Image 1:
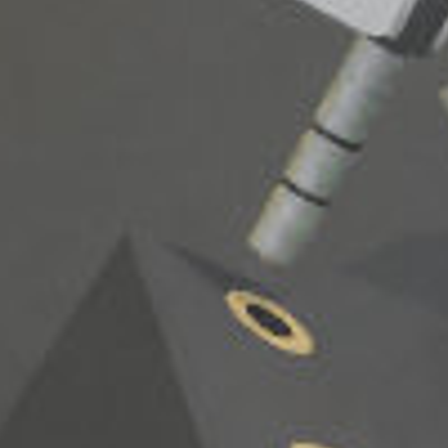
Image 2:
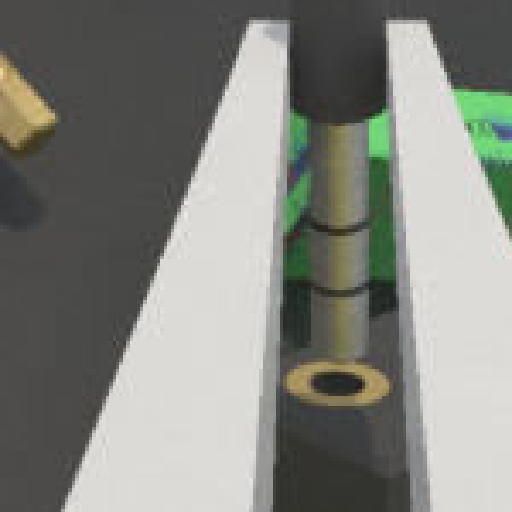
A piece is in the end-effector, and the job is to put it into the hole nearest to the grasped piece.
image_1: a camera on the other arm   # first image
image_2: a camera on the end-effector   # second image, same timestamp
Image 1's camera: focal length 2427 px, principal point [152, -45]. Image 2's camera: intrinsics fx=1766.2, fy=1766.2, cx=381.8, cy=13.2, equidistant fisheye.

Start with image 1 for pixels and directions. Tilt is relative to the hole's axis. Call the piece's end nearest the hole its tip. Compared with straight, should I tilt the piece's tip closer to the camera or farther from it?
Farther from the camera.
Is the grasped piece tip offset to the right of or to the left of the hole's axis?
Left
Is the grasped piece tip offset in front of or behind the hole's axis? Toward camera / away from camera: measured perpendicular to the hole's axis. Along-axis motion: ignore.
Behind
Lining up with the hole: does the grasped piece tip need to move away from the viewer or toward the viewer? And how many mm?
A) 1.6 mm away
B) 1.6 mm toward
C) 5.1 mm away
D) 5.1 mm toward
B
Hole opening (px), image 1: [269, 321]
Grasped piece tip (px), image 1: [268, 259]
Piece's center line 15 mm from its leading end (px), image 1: [328, 149]
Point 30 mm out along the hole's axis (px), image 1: [406, 115]
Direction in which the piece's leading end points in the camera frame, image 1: [-0.46, 0.88, 0.14]
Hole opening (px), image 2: [337, 383]
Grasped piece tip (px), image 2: [340, 354]
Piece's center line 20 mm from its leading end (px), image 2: [339, 191]
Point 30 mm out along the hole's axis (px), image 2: [351, 133]
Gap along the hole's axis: 5.8 mm
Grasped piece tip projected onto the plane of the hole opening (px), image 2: [337, 401]
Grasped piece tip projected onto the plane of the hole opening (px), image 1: [242, 298]
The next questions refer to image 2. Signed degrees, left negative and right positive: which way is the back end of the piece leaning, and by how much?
-3.0°
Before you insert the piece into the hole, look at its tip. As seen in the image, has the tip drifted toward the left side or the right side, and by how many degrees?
The right side, 3.0 degrees
